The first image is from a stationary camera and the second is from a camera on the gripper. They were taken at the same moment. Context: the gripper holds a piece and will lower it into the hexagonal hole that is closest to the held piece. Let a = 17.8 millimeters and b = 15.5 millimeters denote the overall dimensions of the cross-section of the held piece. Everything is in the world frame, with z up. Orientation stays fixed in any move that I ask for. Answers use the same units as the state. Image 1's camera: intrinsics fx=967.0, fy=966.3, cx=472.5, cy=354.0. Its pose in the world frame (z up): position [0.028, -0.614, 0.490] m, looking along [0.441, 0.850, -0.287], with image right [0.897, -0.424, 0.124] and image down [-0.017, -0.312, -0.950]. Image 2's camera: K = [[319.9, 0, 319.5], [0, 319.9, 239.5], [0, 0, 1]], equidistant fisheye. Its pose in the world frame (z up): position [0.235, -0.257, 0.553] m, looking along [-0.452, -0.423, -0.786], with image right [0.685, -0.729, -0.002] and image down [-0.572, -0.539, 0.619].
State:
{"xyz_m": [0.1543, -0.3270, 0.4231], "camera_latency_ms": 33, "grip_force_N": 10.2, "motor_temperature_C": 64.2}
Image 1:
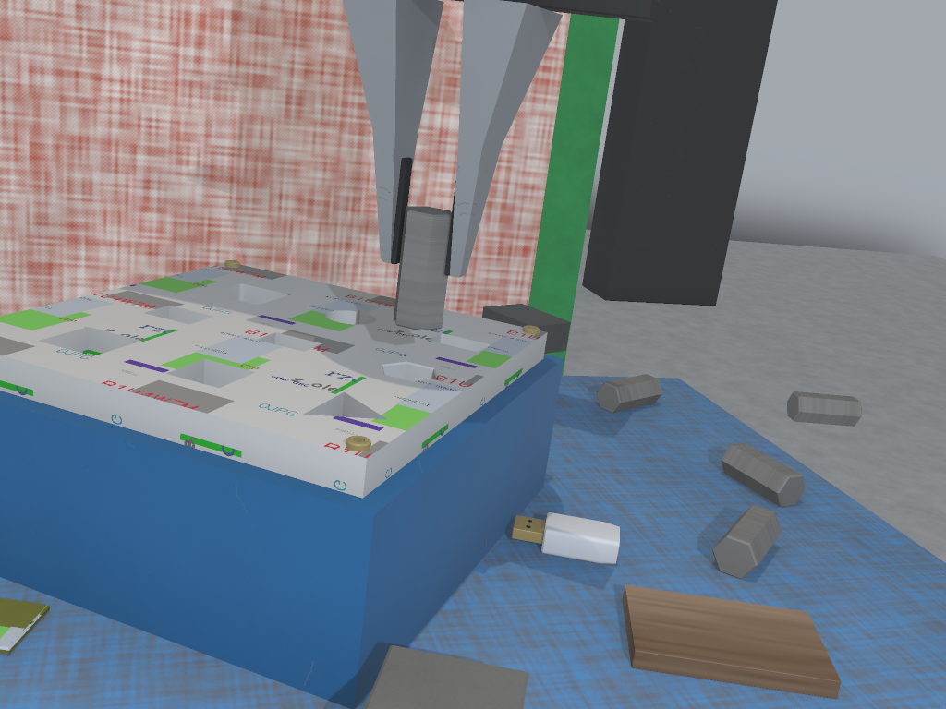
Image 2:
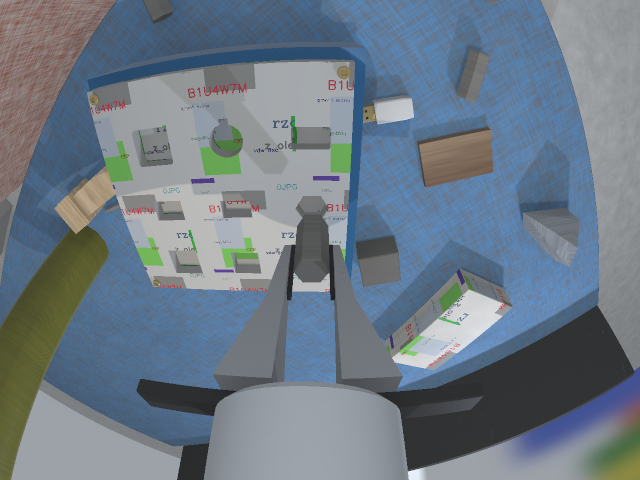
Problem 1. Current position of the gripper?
[0.1543, -0.3270, 0.4231]
